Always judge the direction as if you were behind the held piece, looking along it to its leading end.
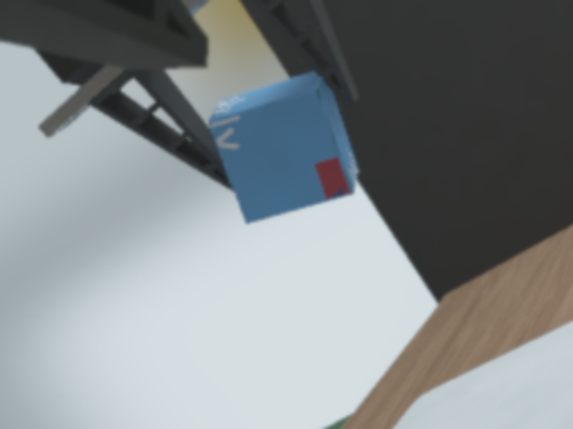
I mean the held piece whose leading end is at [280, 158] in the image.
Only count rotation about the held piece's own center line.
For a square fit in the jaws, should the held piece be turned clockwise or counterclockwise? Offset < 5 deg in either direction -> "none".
Clockwise
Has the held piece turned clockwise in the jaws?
No
